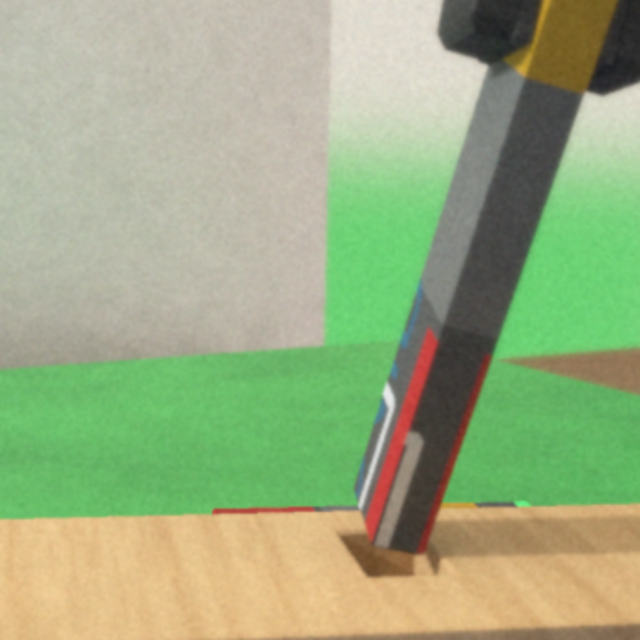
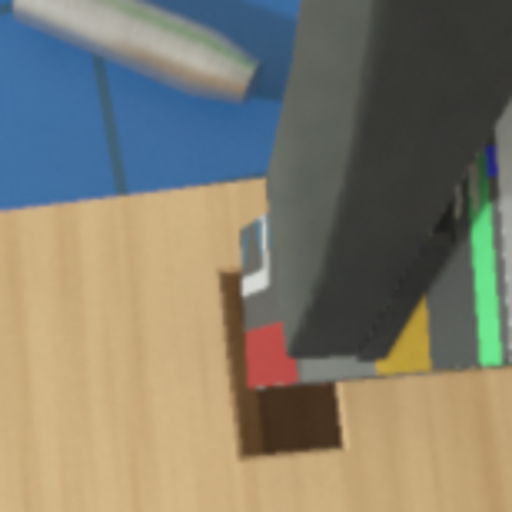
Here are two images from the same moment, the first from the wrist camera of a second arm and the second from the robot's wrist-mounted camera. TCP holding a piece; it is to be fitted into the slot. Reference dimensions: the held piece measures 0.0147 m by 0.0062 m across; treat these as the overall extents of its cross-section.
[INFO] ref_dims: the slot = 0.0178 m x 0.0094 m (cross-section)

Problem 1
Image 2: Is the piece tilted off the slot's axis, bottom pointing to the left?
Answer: yes

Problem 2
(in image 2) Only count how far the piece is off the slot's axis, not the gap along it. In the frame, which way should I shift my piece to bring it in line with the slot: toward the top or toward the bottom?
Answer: bottom

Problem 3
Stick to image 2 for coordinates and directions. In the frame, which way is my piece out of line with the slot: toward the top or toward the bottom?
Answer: top

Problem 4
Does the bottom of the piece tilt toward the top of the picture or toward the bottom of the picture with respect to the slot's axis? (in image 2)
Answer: up

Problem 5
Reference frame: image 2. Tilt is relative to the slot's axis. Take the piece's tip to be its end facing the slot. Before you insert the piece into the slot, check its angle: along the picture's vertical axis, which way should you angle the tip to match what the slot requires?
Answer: Down

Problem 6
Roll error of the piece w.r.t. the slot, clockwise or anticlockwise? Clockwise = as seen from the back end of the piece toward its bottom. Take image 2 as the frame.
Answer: clockwise
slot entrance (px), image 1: (394, 551)
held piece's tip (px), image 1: (386, 523)
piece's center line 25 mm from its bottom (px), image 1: (454, 319)
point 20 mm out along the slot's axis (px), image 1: (401, 374)
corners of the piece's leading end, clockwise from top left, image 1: (356, 493), (398, 503), (418, 555), (373, 546)
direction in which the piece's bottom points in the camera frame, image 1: [-0.28, 0.85, 0.45]
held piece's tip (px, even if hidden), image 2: (276, 307)
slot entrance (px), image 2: (282, 357)
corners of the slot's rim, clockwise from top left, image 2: (222, 272), (322, 260), (344, 447), (241, 457)
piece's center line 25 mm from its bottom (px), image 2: (332, 288)
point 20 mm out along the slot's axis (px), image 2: (267, 310)
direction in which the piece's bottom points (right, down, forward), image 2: [-0.02, 0.10, 1.00]
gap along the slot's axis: 2 mm
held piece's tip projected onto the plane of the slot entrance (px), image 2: (277, 311)
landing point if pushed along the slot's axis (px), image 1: (385, 540)
